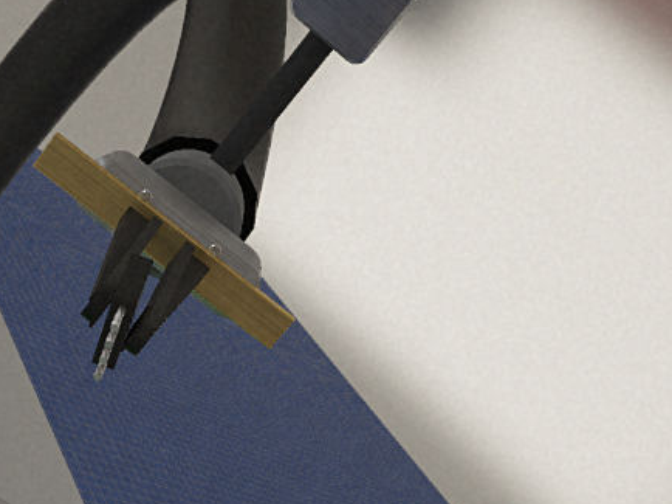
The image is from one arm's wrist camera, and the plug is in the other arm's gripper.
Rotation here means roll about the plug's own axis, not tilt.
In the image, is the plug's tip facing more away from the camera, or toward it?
toward

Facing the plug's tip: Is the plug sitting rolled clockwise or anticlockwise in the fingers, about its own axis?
anticlockwise
